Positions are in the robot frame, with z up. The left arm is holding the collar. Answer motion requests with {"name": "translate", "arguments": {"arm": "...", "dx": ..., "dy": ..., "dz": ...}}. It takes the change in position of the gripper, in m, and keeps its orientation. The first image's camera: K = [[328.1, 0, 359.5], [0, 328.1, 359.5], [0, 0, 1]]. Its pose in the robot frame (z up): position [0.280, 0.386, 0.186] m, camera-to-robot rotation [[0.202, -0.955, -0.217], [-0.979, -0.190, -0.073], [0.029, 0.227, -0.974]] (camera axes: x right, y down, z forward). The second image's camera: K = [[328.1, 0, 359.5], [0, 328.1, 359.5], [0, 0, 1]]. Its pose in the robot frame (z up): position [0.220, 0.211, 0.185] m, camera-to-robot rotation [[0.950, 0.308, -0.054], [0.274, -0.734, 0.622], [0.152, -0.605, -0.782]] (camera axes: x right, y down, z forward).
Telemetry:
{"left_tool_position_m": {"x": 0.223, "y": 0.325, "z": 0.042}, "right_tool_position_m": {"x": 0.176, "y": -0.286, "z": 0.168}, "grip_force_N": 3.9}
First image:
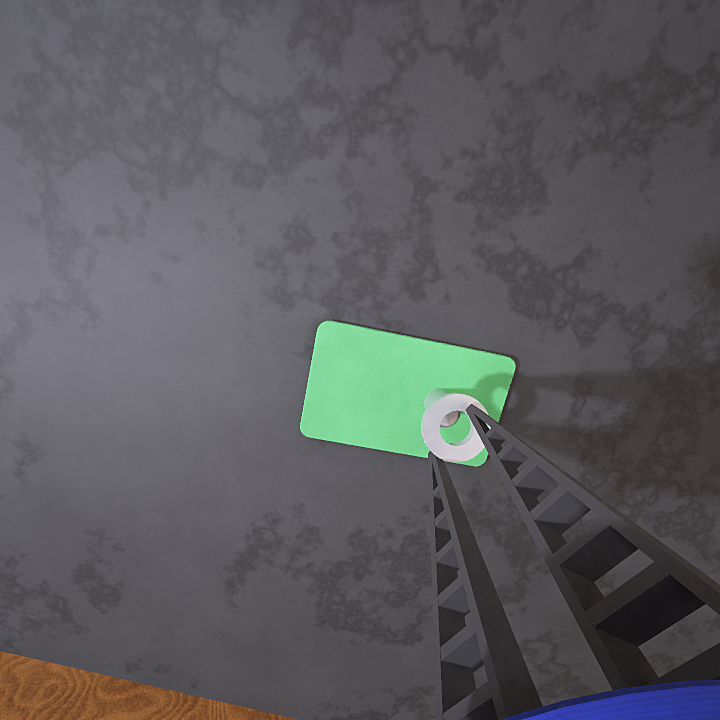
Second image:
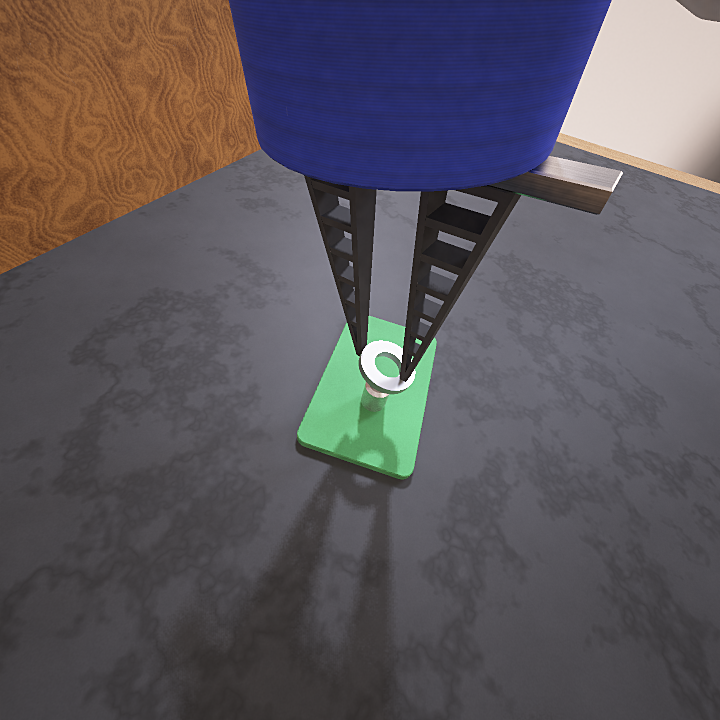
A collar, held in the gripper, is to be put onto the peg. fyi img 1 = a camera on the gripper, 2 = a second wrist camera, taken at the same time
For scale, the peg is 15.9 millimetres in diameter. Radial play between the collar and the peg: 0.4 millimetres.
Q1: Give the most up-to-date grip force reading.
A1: 3.9 N
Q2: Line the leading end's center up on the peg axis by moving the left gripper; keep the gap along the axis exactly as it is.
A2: {"name": "translate", "arguments": {"arm": "left", "dx": 0.000, "dy": -0.001, "dz": 0.000}}
